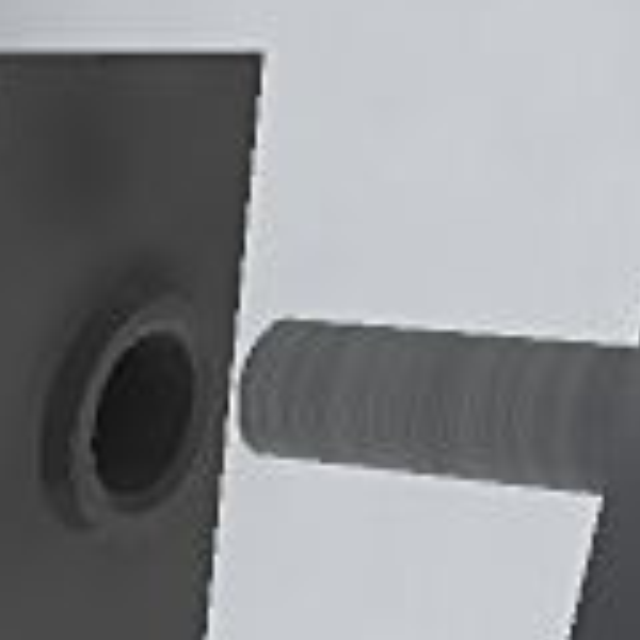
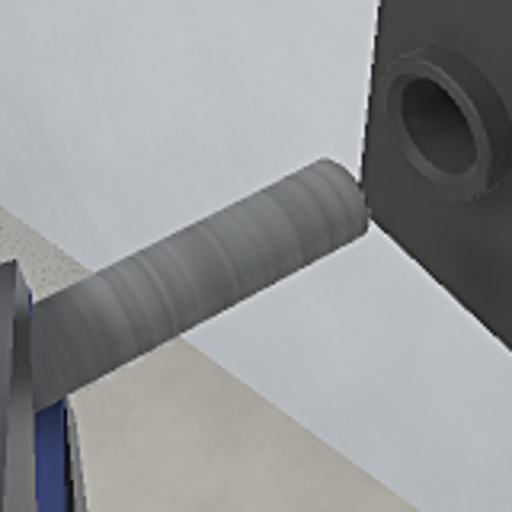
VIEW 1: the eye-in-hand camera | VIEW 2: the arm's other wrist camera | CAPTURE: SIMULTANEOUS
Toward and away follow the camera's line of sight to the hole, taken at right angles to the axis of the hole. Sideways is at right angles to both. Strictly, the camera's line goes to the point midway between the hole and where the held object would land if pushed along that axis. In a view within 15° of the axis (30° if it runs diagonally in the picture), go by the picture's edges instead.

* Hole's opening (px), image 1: (154, 413)
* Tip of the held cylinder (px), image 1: (271, 385)
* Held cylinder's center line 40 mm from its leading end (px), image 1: (585, 416)
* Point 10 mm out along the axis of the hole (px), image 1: (223, 420)
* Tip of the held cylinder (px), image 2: (344, 195)
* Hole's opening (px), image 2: (429, 130)
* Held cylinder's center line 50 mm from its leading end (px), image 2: (49, 349)
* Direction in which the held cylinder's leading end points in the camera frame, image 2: [0.87, -0.38, 0.31]
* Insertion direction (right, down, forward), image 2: [0.87, -0.38, 0.31]
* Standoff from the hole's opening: 17 mm
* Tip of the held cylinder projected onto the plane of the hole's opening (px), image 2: (429, 151)
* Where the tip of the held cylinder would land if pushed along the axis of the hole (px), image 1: (155, 373)
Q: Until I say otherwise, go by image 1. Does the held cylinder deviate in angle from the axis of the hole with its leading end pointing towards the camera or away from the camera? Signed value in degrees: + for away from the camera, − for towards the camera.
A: 0
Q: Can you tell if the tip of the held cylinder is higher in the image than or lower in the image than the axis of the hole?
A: Higher
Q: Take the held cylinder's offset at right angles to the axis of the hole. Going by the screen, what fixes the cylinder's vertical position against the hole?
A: Bring it lower
